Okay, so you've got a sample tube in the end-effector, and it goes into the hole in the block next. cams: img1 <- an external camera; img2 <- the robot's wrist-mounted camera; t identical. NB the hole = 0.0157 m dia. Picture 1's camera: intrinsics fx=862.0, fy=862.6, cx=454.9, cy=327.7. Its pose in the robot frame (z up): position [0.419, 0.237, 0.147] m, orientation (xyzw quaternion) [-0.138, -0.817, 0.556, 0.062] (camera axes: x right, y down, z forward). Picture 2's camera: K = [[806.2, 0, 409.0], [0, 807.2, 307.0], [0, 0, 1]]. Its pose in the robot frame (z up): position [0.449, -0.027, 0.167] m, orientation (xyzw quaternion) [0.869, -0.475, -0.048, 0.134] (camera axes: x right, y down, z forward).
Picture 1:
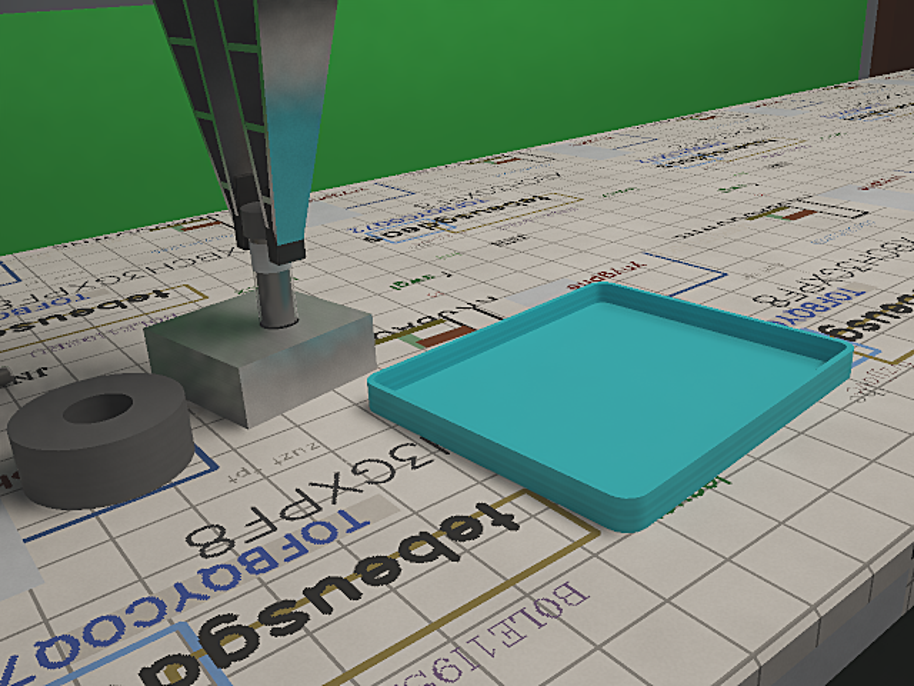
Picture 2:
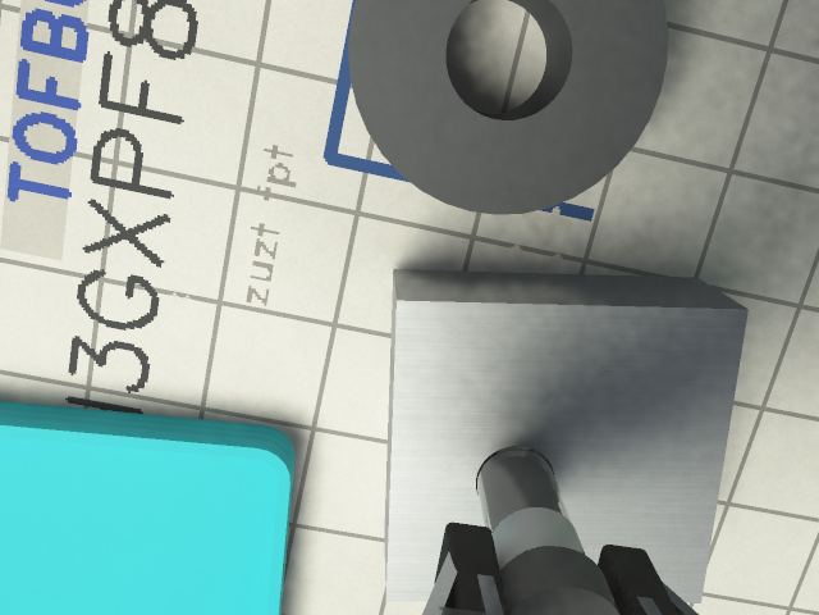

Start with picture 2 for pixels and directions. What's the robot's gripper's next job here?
It's lined up and straight, so slide it straight in.
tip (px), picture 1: (278, 321)
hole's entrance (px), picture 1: (279, 321)
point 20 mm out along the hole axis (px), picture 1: (272, 274)
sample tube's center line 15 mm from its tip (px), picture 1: (274, 286)
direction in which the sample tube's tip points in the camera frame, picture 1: [0.03, 0.92, 0.39]
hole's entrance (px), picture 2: (515, 482)
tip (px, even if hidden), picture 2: (514, 481)
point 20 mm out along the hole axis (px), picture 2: (534, 538)
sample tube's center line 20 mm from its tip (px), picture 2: (531, 537)
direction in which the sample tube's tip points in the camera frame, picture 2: [-0.02, -0.27, 0.96]
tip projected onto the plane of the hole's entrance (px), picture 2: (514, 481)
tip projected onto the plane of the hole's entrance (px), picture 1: (279, 322)
